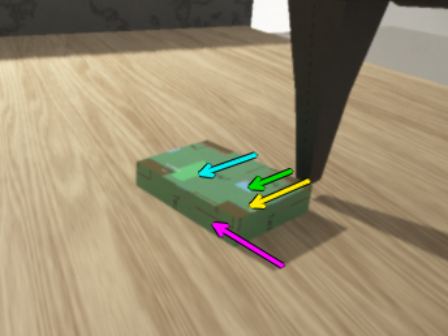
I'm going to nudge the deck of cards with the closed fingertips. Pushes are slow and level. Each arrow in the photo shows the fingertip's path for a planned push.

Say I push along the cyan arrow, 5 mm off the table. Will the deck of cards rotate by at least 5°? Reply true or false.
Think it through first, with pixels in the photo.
The push goes from (254, 155) to (201, 173).
In the photo, it goes mostly left.
The center of mass is at (218, 185). Projected to the push's height, it's at (218, 190).
The push's line passes above the center of mass.
Pushing left, above the center of mass, turns it counterclockwise.
Answer: true
